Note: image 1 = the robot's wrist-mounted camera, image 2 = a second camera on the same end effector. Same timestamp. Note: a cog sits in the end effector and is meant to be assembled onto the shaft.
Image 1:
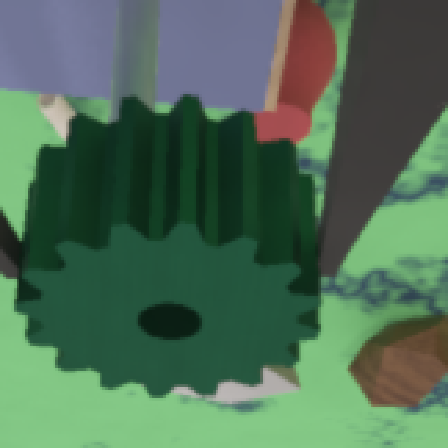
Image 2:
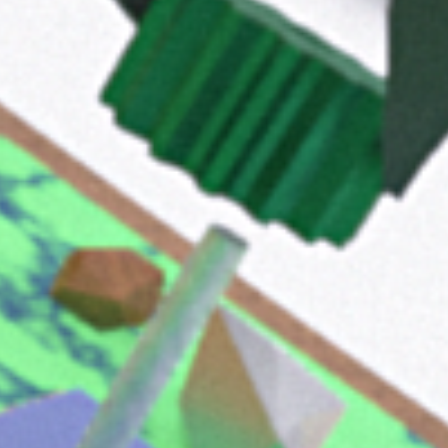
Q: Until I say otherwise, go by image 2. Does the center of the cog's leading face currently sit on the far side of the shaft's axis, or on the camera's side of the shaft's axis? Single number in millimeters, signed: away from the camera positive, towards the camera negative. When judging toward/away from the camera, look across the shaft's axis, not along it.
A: +5.2
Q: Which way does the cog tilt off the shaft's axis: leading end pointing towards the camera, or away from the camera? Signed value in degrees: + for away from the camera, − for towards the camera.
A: +0.3
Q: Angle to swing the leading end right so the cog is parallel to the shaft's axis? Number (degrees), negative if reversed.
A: -0.1
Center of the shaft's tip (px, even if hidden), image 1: (129, 149)
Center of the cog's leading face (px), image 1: (174, 202)
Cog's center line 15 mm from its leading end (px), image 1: (171, 281)
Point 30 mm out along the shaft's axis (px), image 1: (119, 312)
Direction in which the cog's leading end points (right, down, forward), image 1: [-0.01, -0.88, 0.48]
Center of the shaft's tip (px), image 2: (230, 234)
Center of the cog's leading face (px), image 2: (226, 165)
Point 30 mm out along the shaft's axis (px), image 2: (343, 55)
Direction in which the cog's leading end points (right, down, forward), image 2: [-0.54, 0.81, 0.23]
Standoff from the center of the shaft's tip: 7.1 mm
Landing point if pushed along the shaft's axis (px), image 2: (201, 206)
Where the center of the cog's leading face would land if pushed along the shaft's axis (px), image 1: (175, 166)
